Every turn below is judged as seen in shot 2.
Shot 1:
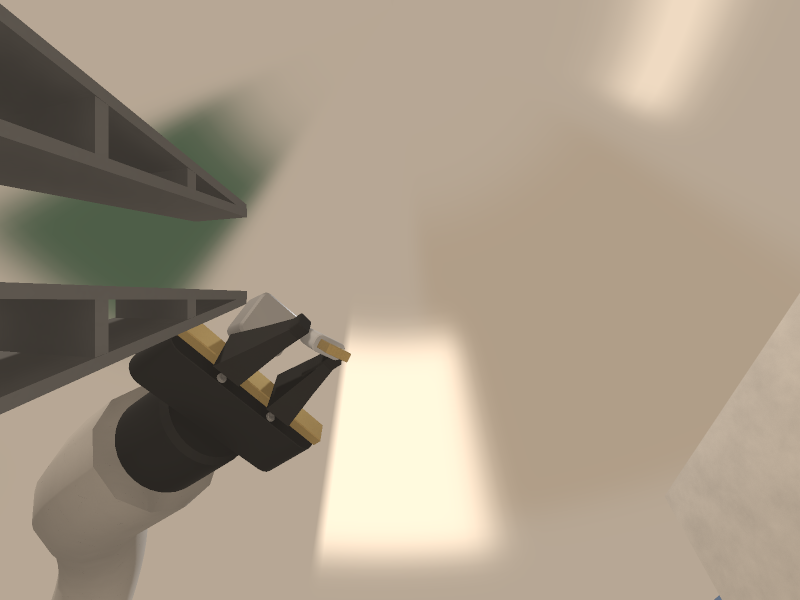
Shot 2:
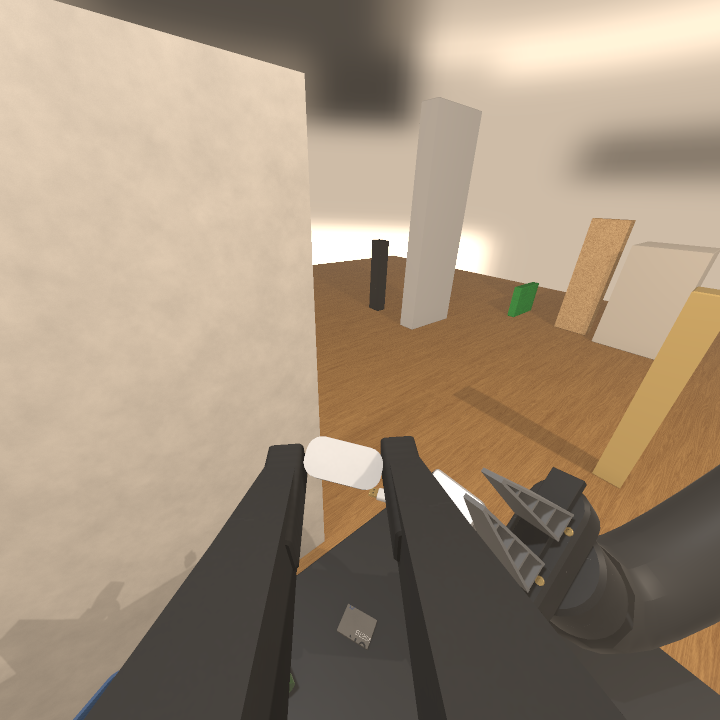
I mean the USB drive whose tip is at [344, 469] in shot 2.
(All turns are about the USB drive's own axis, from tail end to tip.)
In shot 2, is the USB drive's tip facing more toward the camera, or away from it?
Away
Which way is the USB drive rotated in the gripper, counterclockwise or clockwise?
Clockwise
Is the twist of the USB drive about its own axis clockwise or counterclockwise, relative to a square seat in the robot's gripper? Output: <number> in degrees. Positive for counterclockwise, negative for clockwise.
-17
